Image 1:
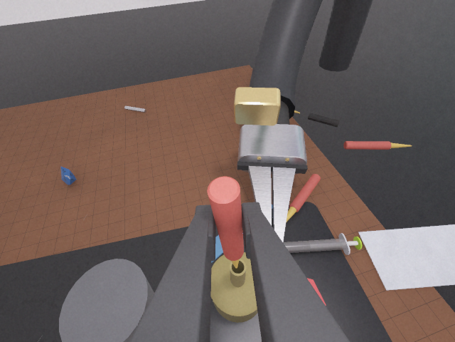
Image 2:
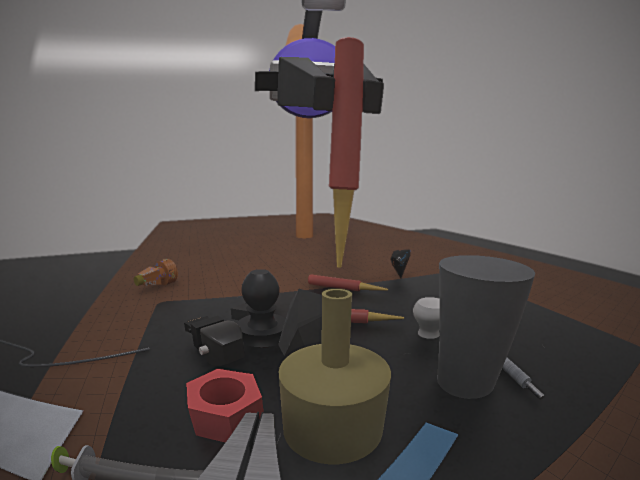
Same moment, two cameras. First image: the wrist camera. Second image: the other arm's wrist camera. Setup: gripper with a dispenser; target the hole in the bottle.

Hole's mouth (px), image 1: (237, 266)
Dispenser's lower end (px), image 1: (236, 266)
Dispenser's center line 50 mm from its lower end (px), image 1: (231, 239)
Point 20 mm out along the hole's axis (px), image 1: (237, 257)
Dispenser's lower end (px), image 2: (339, 267)
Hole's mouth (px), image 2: (336, 293)
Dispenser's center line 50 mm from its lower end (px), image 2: (345, 149)
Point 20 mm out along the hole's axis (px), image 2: (337, 248)
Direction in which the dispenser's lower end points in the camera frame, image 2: [-0.05, 0.99, 0.16]
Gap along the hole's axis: 11.0 mm
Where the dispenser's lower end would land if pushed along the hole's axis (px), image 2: (338, 291)
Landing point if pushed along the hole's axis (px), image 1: (236, 271)

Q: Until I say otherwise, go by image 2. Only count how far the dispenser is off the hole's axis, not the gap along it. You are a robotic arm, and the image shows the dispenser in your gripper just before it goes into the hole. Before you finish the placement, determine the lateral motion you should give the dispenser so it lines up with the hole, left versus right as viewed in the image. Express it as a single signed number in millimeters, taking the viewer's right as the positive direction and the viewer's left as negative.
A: -0.7 mm

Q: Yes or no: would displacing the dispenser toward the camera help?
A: Yes

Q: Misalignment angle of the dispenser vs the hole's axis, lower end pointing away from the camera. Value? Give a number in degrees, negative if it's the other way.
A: -1

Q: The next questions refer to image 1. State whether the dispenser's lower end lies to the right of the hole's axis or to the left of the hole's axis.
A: Left

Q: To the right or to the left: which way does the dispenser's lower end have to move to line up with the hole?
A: Right

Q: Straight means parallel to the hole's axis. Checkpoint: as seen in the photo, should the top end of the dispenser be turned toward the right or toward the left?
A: right

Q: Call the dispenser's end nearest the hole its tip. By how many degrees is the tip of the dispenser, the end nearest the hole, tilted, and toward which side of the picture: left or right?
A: 3° to the right
